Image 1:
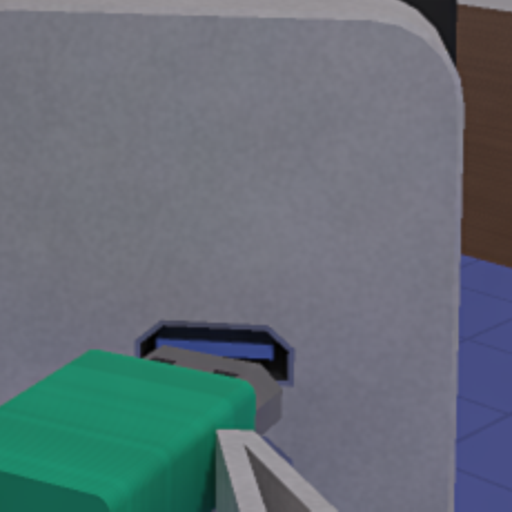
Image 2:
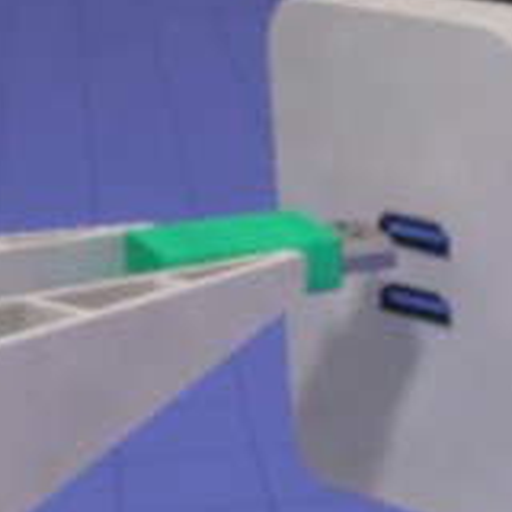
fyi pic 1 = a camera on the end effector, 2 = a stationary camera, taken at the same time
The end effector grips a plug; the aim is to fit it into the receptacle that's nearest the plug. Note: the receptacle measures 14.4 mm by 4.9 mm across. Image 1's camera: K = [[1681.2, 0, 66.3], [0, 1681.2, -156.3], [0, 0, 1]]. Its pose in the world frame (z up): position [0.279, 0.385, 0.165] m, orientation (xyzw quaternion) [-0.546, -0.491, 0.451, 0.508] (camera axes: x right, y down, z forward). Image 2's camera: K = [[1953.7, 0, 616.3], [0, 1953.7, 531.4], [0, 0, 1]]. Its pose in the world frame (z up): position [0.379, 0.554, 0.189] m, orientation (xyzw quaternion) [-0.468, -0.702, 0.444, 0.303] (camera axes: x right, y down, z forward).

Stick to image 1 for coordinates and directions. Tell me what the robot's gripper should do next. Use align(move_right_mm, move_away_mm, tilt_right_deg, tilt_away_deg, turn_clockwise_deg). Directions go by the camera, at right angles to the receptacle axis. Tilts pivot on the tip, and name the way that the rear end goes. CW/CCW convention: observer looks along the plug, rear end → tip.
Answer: align(-0.1, 0.8, 22, 0, 0)
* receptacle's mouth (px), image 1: x=214, y=352
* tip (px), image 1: x=211, y=377
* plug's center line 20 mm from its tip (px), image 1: x=111, y=454
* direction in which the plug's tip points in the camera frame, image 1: [0.49, -0.03, 0.87]
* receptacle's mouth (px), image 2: x=412, y=233
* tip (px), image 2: x=375, y=241
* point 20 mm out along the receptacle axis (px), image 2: x=320, y=265
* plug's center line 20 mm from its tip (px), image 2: x=249, y=257
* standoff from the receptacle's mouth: 8.3 mm
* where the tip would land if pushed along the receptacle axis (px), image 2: x=412, y=229
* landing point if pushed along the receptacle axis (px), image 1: x=215, y=344
